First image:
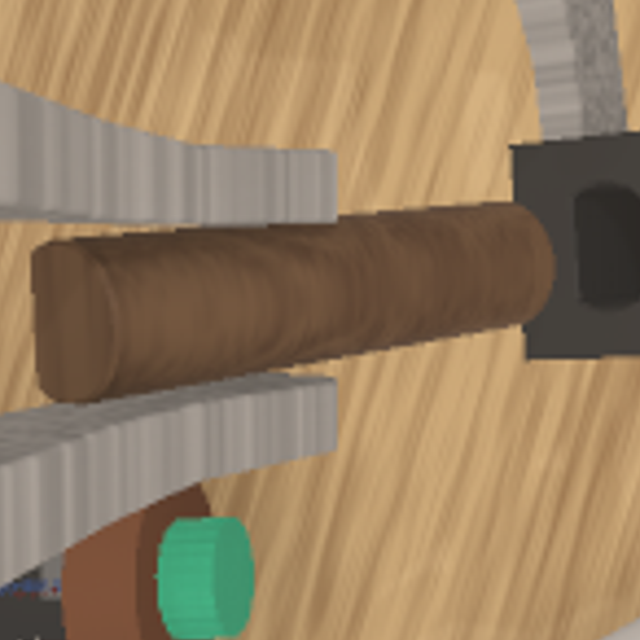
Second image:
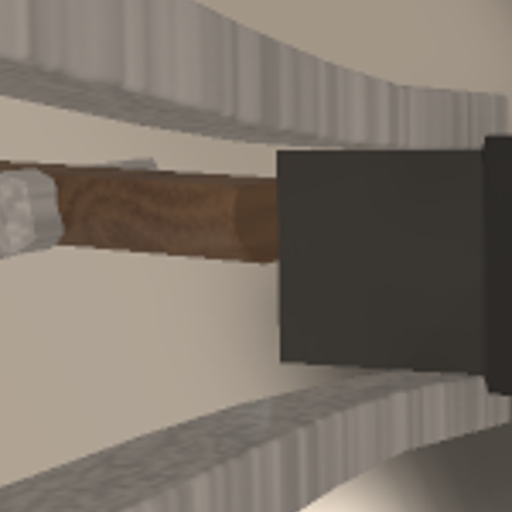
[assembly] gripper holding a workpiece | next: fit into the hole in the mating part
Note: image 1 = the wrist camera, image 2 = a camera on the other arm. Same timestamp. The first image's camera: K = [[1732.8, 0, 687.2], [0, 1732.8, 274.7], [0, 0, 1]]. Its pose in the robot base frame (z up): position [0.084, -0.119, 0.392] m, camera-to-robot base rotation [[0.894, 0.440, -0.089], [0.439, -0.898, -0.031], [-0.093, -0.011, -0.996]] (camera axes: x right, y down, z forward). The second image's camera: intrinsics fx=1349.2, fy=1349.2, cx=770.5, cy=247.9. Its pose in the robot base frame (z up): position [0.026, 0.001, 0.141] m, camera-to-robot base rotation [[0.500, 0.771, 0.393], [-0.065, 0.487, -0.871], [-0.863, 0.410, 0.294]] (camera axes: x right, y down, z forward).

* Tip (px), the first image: (506, 263)
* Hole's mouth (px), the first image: (604, 246)
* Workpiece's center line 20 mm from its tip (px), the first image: (355, 284)
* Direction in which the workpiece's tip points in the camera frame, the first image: [0.54, -0.09, 0.83]
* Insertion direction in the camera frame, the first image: [0.51, -0.05, 0.86]
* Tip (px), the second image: (269, 212)
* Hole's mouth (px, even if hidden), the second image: (342, 251)
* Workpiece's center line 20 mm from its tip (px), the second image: (136, 202)
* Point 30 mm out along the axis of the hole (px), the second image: (129, 245)
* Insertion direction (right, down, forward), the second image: [0.94, 0.02, -0.34]
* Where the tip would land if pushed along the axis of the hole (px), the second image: (347, 213)
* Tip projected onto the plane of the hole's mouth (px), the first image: (570, 258)

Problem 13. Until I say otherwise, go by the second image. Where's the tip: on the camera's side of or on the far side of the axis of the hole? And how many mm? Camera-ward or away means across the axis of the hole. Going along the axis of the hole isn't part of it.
Far side, 1 mm

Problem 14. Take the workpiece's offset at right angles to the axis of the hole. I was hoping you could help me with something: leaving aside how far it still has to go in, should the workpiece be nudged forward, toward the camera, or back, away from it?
forward

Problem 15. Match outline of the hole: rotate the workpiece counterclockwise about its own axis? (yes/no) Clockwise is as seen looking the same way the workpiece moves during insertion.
Yes

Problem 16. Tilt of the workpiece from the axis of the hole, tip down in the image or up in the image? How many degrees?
Down, 2.6°

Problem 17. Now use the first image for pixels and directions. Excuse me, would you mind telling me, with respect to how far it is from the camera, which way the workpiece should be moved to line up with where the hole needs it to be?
Nearer the camera

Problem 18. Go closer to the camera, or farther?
Closer.

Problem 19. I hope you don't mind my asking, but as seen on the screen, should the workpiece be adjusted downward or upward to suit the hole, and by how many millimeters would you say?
Upward, 1 mm

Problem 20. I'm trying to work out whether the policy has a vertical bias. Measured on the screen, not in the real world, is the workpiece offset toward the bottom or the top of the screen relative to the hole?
Bottom
